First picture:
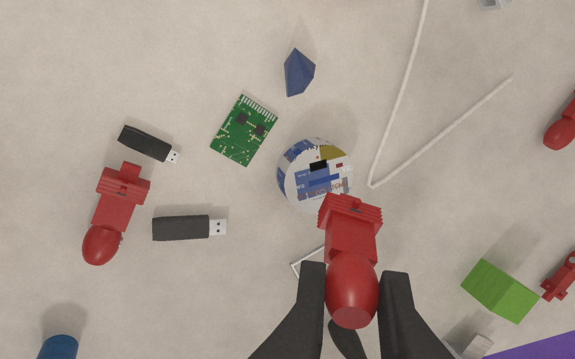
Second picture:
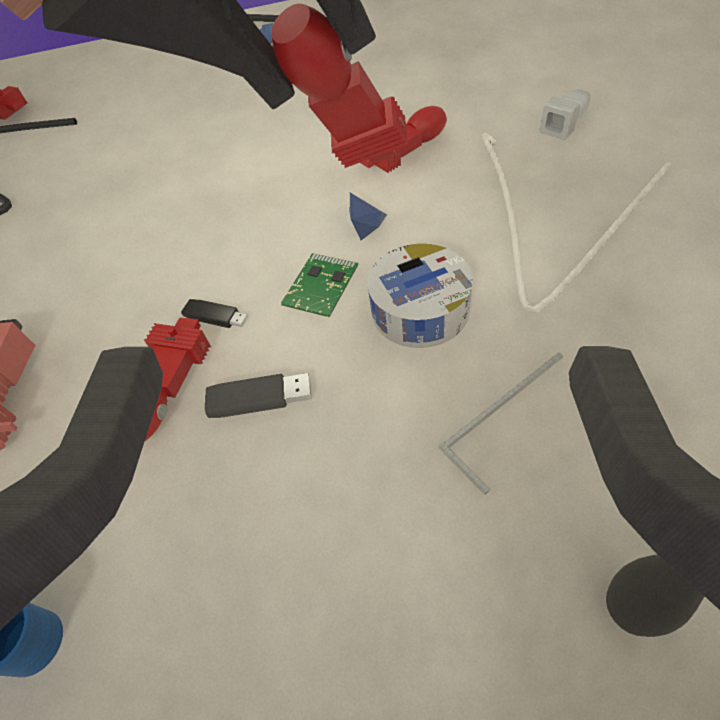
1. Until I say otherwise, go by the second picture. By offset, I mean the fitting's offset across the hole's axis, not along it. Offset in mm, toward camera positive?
-1.5 mm
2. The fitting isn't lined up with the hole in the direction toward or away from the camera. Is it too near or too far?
Too far
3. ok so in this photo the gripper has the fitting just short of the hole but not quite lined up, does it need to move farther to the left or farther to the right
farther to the right
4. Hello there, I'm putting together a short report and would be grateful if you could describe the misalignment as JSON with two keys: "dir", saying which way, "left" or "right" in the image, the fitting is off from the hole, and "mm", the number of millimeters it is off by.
{"dir": "left", "mm": 8.8}
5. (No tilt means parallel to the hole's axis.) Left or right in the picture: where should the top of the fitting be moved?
Right
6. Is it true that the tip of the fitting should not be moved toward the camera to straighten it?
No
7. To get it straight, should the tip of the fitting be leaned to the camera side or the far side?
Lean it 20° to the camera side.
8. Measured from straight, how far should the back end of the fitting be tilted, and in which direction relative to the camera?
20°, away from the camera
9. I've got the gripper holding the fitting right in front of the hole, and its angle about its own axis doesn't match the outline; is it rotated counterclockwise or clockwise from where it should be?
It's rotated 25° clockwise from where it should be.
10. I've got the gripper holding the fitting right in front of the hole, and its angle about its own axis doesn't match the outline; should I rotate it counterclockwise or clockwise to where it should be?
Rotate it 25° counterclockwise.
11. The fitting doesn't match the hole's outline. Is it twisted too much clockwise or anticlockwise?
clockwise
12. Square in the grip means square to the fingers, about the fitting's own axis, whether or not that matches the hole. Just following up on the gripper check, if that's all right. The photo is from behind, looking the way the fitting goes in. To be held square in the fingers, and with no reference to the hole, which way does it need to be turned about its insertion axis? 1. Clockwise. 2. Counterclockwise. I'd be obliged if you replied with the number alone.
2
